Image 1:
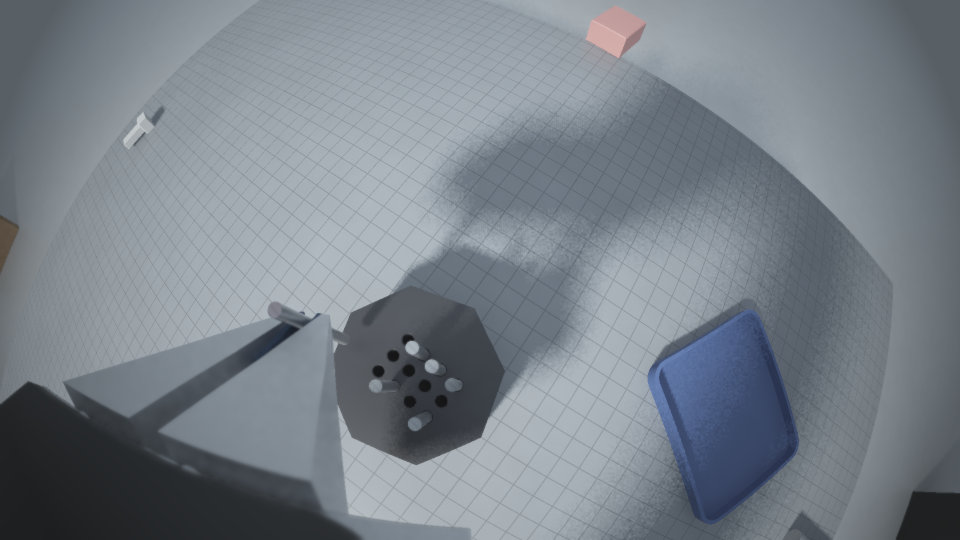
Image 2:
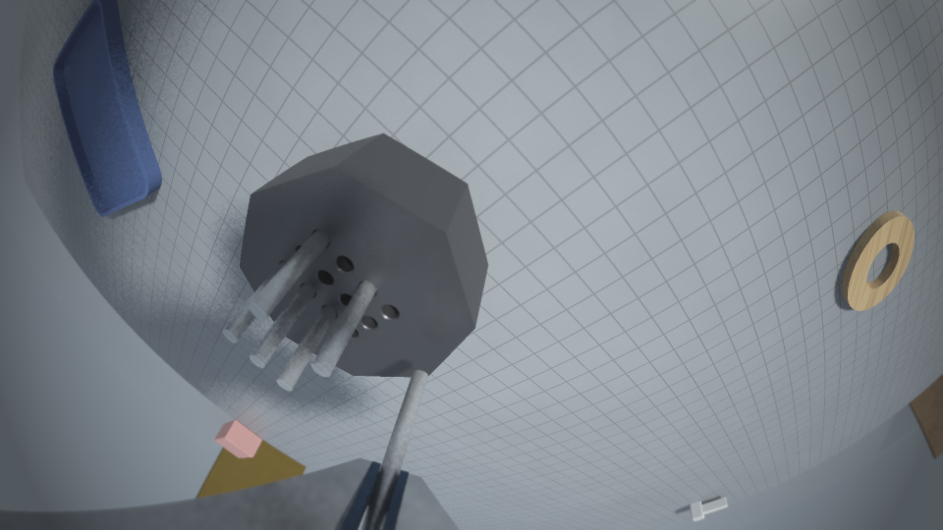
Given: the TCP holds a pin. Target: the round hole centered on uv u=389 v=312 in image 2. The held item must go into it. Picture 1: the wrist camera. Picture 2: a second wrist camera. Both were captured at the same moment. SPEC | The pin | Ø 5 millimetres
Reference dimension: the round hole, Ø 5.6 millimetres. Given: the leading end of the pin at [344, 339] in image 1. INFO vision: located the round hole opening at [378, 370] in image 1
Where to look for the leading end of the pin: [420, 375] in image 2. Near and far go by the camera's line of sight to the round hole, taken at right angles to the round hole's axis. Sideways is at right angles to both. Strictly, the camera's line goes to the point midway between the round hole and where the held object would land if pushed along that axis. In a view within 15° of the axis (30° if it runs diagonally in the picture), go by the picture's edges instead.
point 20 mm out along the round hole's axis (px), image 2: [366, 362]
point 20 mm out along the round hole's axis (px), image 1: [365, 368]
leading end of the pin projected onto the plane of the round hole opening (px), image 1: [351, 342]
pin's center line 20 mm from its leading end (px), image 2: [402, 430]
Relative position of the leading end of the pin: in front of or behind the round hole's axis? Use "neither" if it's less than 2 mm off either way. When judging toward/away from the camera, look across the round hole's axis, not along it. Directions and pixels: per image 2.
behind
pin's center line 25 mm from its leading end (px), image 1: [322, 330]
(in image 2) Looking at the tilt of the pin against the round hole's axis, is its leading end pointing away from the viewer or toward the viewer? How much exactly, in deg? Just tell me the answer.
0°
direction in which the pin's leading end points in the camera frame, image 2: [0.15, -0.56, 0.81]
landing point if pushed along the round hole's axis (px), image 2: [428, 351]
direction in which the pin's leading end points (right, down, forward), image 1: [-0.01, 0.31, 0.95]
